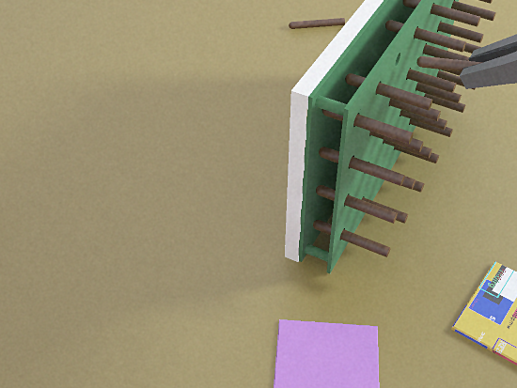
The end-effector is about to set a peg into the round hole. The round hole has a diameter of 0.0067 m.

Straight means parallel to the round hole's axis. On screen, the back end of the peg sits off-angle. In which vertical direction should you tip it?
Down

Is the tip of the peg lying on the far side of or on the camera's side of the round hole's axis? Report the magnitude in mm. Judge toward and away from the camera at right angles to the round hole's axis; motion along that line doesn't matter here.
far side, 2.4 mm
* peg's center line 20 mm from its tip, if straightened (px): [457, 73]
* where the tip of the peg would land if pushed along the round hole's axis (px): [400, 56]
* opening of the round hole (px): [397, 59]
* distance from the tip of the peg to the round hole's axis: 2.9 mm
